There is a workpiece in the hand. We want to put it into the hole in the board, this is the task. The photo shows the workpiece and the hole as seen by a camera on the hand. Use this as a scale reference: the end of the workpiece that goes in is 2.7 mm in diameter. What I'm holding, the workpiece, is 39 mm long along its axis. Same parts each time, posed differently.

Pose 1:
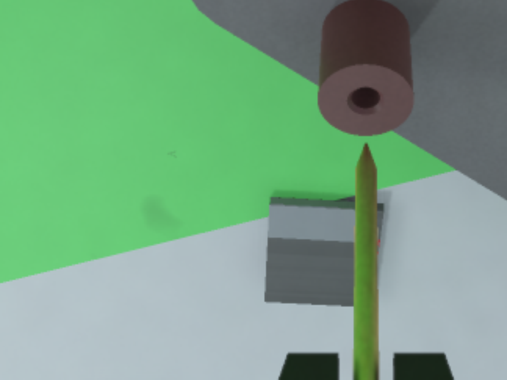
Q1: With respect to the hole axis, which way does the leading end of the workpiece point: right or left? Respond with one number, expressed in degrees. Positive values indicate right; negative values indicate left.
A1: 0.1
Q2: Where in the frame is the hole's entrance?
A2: (365, 101)

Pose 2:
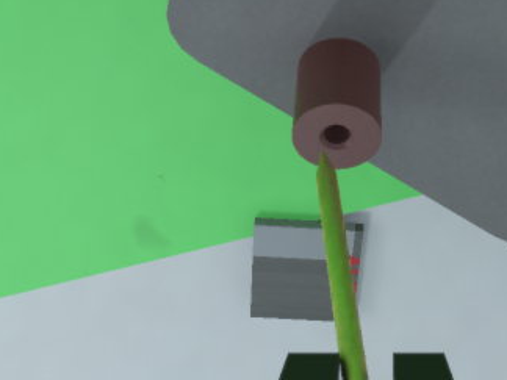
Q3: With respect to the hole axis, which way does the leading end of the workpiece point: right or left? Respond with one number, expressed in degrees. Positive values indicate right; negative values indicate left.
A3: -8.4
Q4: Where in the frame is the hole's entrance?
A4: (336, 137)

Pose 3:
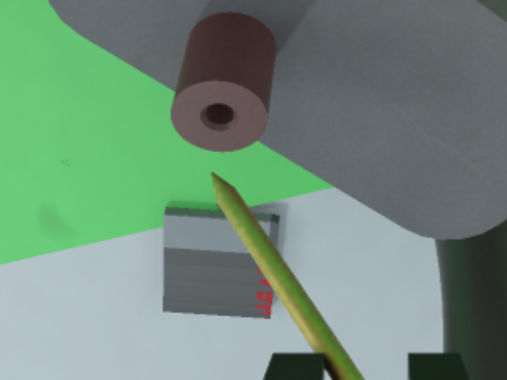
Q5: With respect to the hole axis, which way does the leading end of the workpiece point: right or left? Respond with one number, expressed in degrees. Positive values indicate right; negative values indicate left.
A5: -33.9
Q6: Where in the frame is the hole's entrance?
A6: (219, 117)

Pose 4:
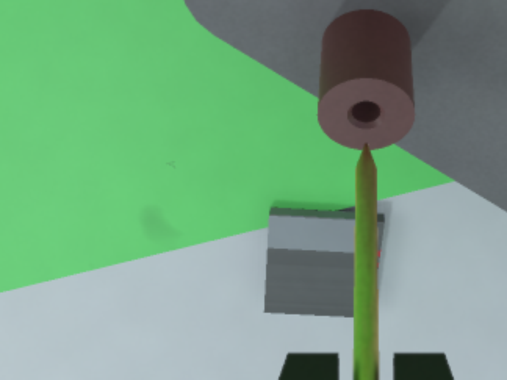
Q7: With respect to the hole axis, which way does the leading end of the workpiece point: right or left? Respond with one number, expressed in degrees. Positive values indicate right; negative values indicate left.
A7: 0.0
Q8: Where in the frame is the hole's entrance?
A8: (366, 115)

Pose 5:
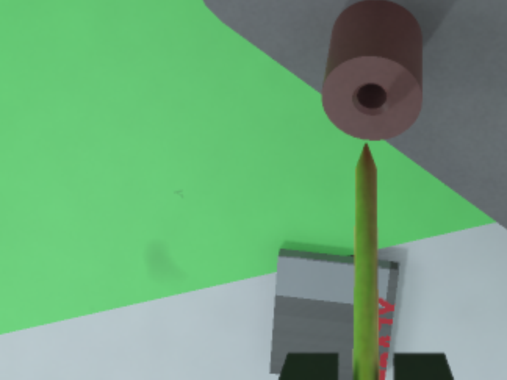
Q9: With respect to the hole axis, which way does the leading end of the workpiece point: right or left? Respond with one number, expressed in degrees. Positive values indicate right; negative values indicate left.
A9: -3.9
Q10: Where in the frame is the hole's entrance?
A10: (371, 99)

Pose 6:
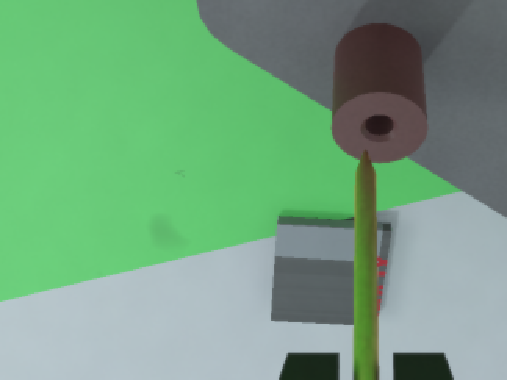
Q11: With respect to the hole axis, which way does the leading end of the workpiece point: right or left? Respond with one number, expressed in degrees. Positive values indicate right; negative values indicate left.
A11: -0.2
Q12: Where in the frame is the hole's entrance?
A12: (379, 128)

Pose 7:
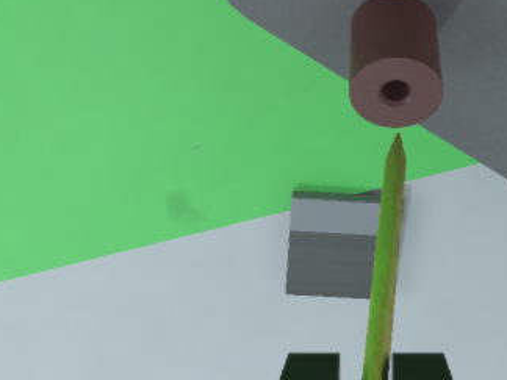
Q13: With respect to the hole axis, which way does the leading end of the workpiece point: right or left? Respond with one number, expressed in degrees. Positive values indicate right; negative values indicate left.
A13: 6.3
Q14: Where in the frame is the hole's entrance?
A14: (396, 93)

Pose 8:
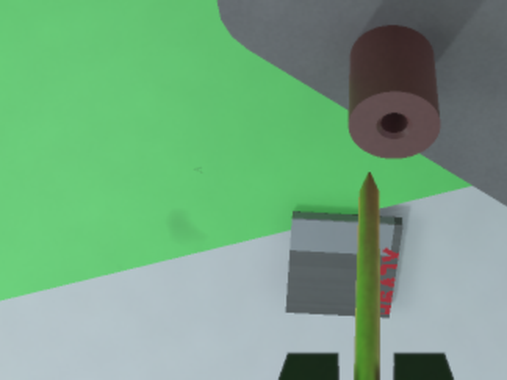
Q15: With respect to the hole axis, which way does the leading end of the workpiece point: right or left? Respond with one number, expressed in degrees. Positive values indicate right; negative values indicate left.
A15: 0.4
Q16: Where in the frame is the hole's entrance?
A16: (394, 126)
